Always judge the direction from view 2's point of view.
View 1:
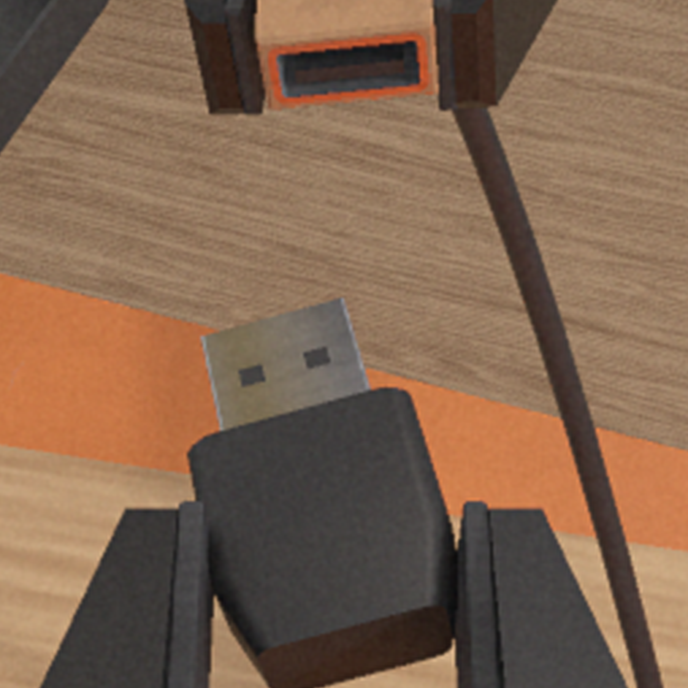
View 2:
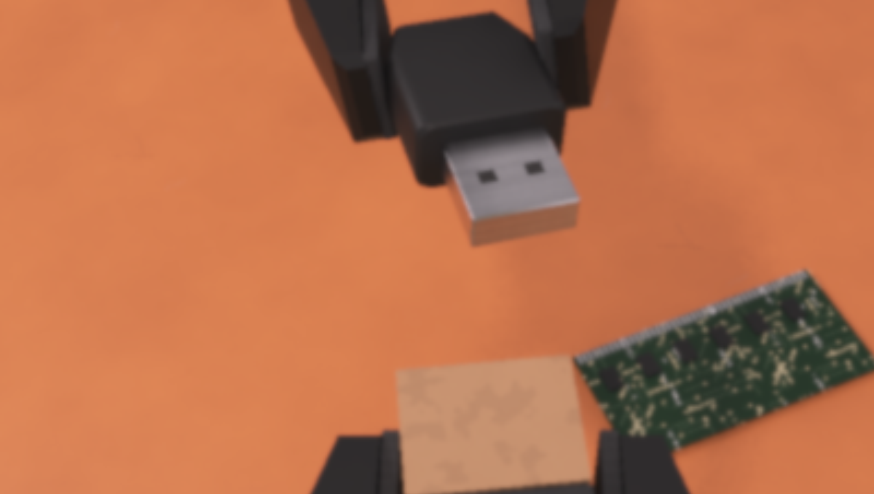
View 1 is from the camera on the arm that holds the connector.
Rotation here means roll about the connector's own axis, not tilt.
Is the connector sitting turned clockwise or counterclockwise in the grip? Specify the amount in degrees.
Clockwise, 10°

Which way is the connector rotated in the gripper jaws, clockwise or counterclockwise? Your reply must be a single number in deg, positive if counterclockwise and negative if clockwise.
-10
